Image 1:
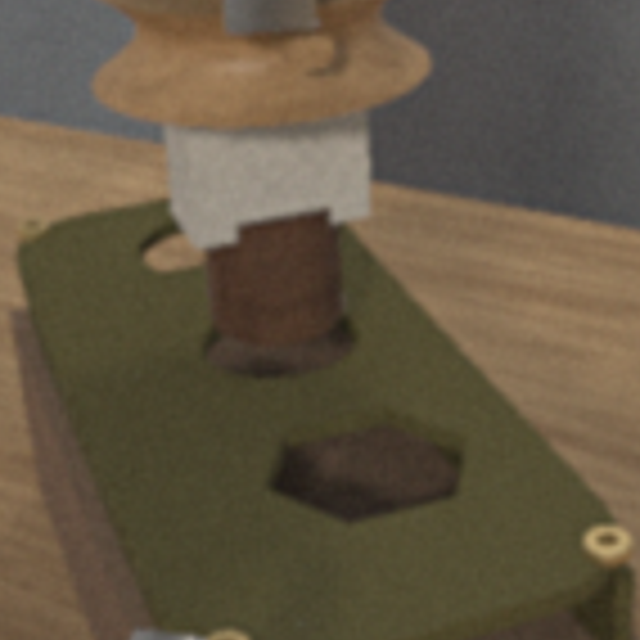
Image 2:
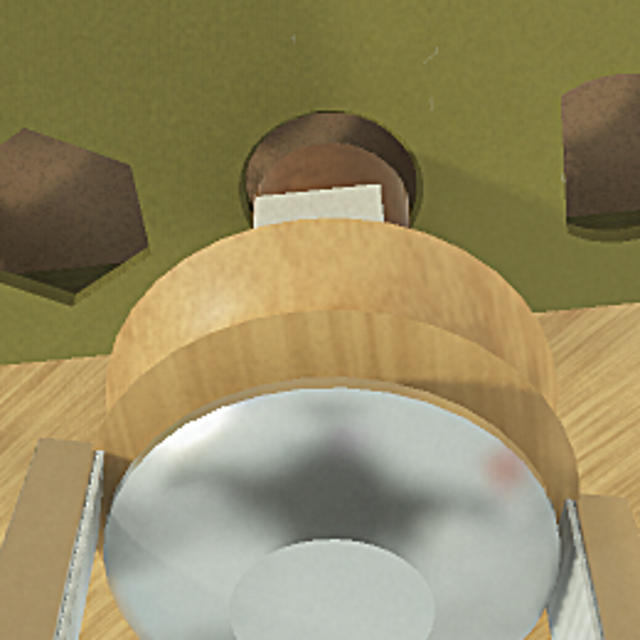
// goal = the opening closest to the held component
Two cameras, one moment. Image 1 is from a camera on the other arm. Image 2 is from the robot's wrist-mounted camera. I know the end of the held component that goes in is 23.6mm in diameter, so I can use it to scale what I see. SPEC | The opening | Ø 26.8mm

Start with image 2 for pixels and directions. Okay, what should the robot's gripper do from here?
It's lined up and straight, so slide it straight in.
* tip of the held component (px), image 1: (277, 316)
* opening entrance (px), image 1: (279, 338)
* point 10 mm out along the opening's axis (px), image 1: (275, 286)
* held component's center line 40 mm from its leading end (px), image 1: (262, 98)
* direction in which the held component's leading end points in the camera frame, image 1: [-0.04, 0.89, 0.46]
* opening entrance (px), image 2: (331, 191)
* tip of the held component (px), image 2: (331, 206)
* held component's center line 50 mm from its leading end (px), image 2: (331, 432)
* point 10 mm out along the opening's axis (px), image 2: (331, 227)
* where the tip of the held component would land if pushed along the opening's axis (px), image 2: (331, 191)
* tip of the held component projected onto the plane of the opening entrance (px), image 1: (279, 338)
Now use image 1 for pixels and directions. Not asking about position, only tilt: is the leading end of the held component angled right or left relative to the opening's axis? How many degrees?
0°
